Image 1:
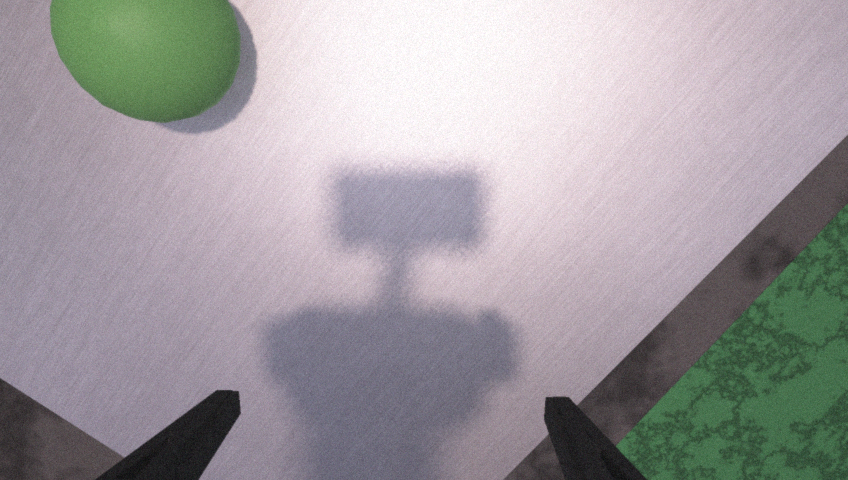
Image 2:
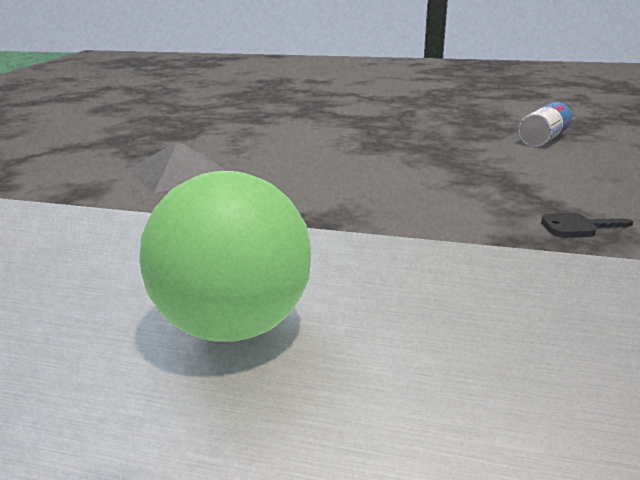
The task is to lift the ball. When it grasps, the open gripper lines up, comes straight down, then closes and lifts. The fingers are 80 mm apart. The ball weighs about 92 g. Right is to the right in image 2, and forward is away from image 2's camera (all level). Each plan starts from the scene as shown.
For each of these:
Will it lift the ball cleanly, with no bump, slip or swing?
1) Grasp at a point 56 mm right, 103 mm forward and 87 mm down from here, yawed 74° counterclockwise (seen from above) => No
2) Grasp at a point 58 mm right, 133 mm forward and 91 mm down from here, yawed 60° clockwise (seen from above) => Yes
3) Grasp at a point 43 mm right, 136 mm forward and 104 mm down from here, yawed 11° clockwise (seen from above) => Yes
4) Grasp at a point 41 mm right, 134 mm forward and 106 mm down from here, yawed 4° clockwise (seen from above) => Yes
